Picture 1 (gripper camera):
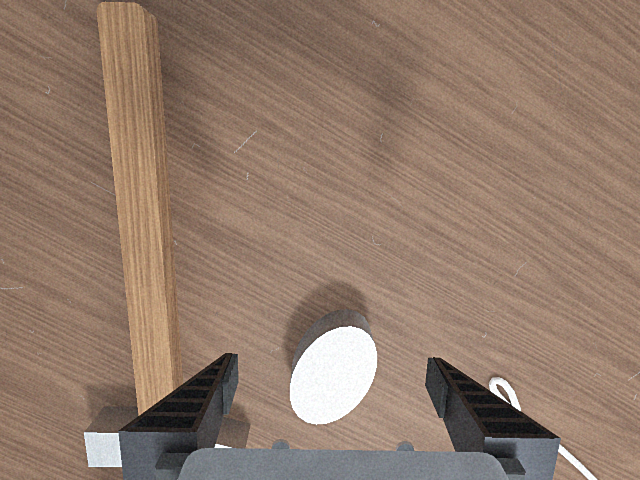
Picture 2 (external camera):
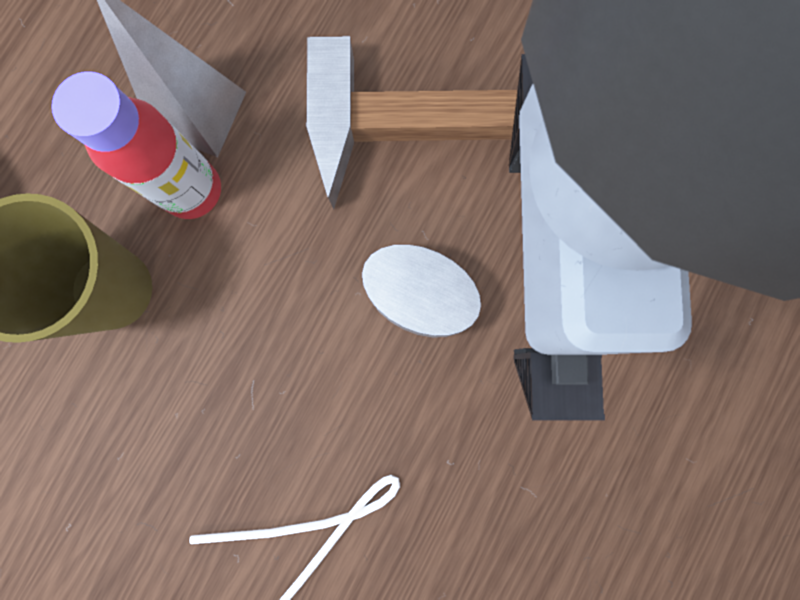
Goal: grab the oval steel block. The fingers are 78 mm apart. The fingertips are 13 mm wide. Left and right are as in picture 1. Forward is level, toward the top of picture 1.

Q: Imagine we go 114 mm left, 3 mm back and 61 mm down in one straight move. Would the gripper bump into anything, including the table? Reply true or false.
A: false
